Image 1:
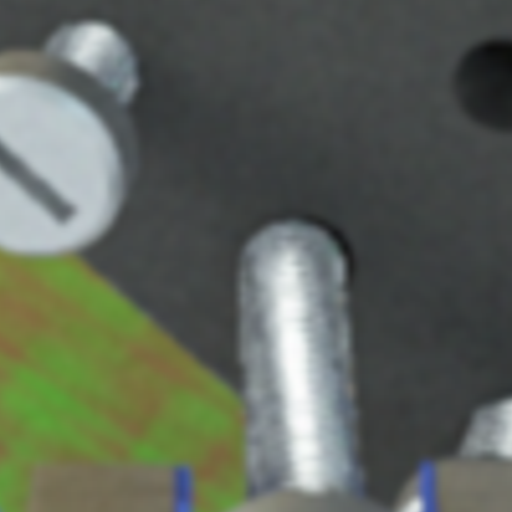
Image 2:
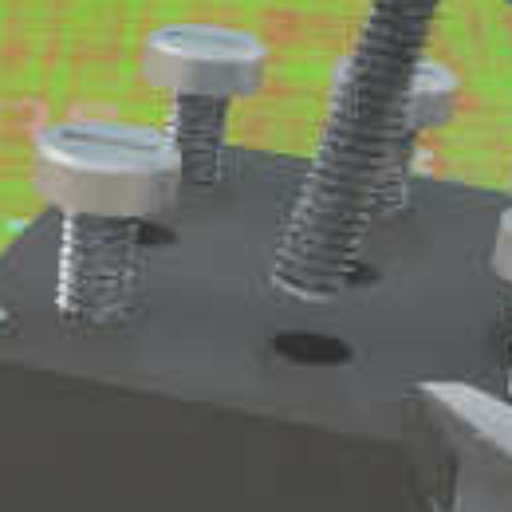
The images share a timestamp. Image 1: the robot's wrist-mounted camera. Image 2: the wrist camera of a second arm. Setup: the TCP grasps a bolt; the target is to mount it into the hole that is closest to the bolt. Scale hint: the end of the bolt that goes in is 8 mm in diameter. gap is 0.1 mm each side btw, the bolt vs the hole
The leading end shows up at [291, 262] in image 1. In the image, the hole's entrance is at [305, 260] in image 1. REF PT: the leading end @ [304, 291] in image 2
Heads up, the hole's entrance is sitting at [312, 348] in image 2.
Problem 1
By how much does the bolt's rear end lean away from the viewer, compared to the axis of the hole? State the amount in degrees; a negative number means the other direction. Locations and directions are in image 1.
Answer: -6
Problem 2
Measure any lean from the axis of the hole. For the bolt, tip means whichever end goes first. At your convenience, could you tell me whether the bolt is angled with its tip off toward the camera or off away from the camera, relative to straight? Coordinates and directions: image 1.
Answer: Away
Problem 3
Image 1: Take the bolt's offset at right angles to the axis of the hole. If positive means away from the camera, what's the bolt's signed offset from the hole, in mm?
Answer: -2.6 mm
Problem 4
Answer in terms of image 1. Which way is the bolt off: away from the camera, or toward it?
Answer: toward
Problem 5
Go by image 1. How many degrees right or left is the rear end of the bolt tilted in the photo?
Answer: 13° right.
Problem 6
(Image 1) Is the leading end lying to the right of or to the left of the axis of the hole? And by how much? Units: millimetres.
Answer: 1.0 mm left
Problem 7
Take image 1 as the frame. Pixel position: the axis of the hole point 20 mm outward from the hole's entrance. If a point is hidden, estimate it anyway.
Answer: [248, 392]
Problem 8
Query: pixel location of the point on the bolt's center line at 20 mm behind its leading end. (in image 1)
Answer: [298, 396]
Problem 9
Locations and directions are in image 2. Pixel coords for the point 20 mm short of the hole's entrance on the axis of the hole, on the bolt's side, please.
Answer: [340, 164]
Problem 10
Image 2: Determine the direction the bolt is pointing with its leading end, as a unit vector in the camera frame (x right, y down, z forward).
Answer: [-0.28, 0.93, 0.25]
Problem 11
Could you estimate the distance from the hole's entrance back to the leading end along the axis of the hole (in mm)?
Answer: 5.2
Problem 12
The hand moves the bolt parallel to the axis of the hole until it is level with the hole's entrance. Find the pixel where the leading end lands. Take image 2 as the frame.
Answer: [297, 337]
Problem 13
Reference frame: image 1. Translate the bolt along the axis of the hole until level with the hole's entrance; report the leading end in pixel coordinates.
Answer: [305, 231]
